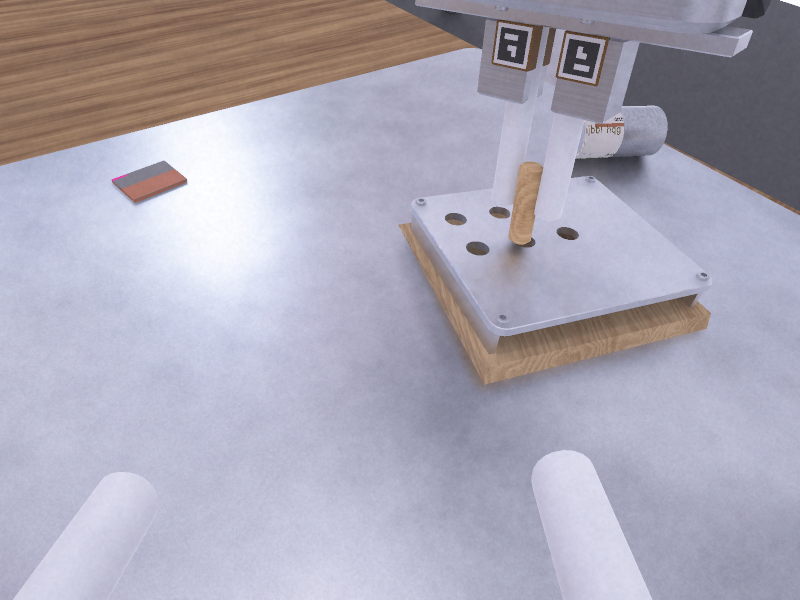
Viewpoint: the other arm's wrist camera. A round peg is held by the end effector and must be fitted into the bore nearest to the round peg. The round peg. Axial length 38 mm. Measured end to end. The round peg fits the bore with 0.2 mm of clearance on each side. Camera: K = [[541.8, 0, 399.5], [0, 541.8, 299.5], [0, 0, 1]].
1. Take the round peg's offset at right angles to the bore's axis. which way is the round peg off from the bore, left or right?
left
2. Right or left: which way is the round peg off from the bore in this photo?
It's off to the left.
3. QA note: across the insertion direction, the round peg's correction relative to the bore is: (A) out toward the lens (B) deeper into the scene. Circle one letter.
B
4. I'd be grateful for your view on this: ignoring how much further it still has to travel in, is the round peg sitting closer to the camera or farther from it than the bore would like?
closer
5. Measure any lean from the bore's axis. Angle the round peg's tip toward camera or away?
away
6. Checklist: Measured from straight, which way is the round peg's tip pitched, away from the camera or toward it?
The tip is pitched 6.9° toward the camera.
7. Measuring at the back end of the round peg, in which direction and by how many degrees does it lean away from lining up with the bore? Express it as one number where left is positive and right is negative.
+4.9°
